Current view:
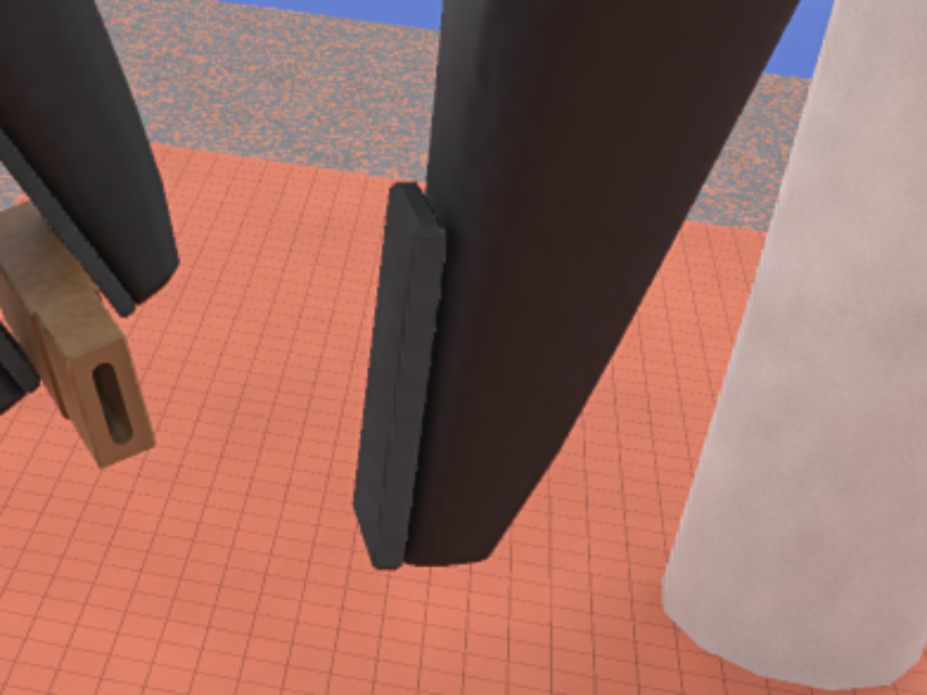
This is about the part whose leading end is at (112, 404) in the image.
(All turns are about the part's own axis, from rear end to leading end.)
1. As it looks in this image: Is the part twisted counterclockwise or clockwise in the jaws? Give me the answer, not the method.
clockwise
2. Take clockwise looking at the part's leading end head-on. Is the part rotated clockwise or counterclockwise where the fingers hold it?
clockwise
